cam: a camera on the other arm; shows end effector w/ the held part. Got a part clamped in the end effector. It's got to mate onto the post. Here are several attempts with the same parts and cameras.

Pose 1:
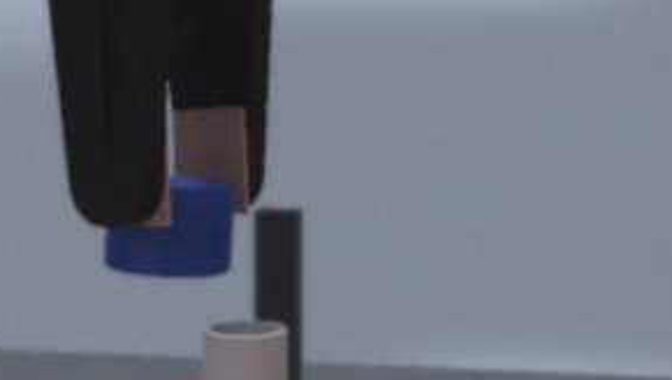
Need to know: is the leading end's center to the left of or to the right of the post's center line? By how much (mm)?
11.6 mm left
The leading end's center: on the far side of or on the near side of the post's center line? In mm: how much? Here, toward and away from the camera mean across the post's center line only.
6.4 mm to the far side
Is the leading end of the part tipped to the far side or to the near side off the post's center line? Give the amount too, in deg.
2 degrees to the far side
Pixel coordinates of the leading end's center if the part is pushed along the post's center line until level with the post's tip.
[167, 321]
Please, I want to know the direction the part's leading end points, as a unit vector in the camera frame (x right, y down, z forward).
[-0.07, 0.99, 0.12]
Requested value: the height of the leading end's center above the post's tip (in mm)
8.3

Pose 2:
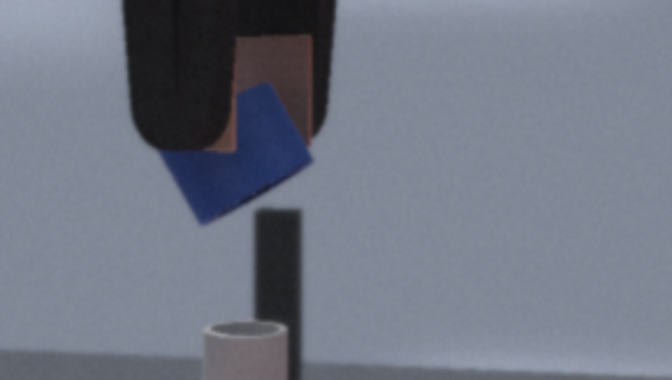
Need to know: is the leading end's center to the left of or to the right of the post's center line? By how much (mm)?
1.8 mm right
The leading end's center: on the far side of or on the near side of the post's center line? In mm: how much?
1.4 mm to the near side
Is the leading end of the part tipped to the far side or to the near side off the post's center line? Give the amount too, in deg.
8 degrees to the near side
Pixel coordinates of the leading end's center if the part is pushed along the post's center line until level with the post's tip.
[257, 330]
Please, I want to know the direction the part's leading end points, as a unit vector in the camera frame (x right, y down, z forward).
[0.50, 0.87, -0.03]
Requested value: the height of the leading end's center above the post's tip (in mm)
20.0
